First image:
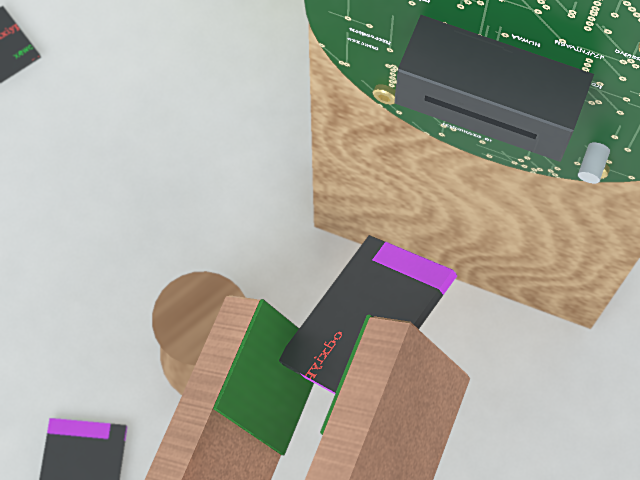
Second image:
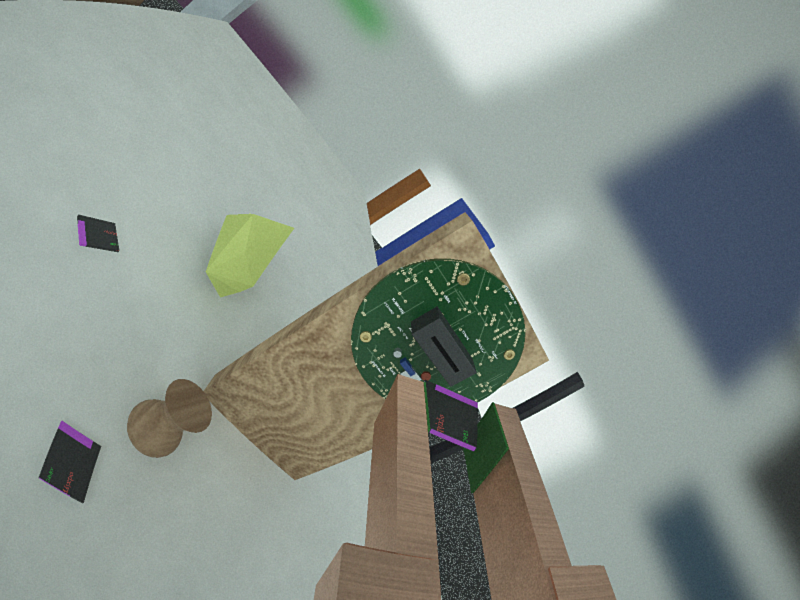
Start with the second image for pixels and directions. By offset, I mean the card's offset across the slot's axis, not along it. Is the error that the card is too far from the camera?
No
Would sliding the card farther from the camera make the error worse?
No
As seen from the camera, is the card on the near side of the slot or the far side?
near
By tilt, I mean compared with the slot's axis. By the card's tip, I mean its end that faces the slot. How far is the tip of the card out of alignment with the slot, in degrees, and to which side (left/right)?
8 degrees, right
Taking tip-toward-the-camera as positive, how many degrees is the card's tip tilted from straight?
-12 degrees
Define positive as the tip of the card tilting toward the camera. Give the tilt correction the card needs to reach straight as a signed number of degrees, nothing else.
12
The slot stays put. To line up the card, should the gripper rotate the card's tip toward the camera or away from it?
Rotate the tip 12° toward the camera.
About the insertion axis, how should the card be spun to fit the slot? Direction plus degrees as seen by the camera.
CW 35°
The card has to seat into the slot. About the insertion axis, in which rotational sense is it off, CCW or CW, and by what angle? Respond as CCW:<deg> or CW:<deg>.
CCW:35
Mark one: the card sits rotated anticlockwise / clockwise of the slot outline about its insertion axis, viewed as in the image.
anticlockwise
